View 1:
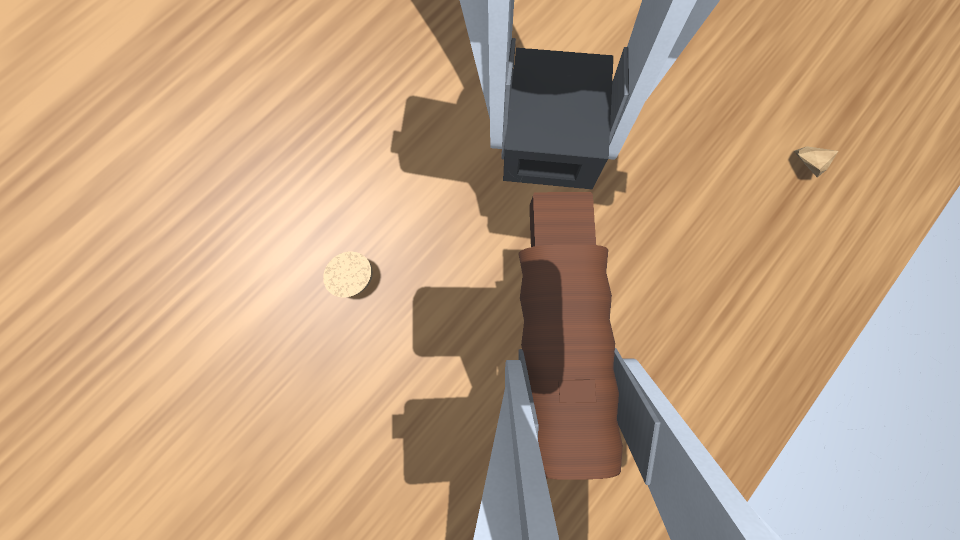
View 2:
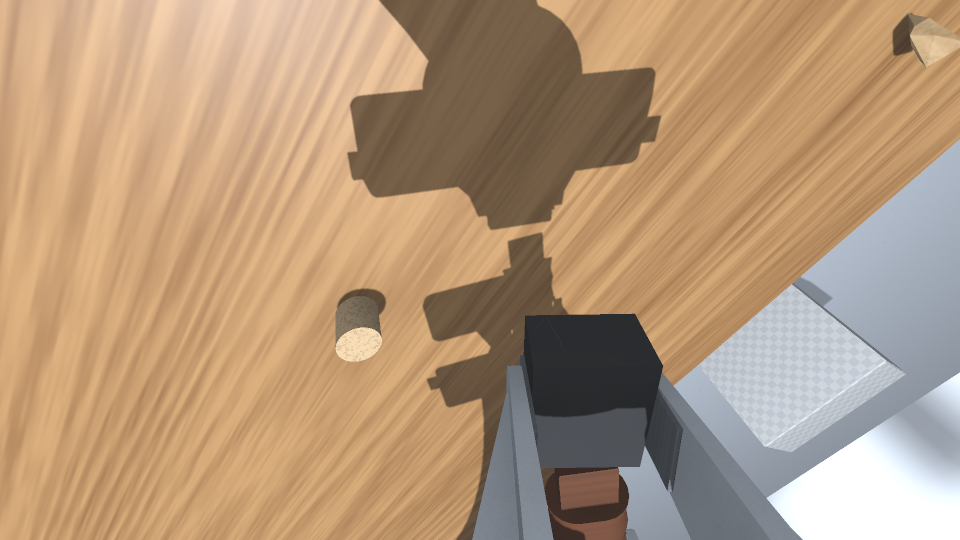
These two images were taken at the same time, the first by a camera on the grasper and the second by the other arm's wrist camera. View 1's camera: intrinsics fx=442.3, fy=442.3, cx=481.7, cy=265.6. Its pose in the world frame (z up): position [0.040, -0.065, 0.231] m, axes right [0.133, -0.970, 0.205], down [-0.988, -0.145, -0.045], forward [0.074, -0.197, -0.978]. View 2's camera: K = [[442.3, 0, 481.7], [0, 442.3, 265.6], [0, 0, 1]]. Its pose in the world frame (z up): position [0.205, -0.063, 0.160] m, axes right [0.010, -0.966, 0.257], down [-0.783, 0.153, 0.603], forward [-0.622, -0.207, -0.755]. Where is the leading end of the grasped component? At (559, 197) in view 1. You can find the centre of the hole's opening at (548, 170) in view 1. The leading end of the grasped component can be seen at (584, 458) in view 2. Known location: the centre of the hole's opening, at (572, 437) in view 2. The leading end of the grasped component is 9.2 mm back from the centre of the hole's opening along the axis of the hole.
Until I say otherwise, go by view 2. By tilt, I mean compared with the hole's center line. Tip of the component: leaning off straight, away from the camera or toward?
Toward
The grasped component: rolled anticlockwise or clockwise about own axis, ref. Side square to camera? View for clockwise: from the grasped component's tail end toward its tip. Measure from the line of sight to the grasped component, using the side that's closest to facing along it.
Clockwise
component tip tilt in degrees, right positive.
-6
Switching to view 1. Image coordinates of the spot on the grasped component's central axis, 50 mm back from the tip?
(568, 359)
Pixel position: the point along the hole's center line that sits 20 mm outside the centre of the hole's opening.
(543, 228)
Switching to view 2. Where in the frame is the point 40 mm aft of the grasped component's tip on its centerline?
(587, 528)
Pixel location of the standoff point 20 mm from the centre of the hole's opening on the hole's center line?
(567, 480)
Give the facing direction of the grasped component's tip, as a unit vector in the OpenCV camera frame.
[-0.14, -0.84, -0.52]
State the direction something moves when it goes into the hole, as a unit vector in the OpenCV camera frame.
[-0.02, -0.88, -0.47]
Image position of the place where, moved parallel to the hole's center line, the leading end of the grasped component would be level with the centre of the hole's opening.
(587, 437)
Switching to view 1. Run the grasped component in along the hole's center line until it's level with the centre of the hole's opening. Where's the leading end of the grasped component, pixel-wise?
(561, 170)
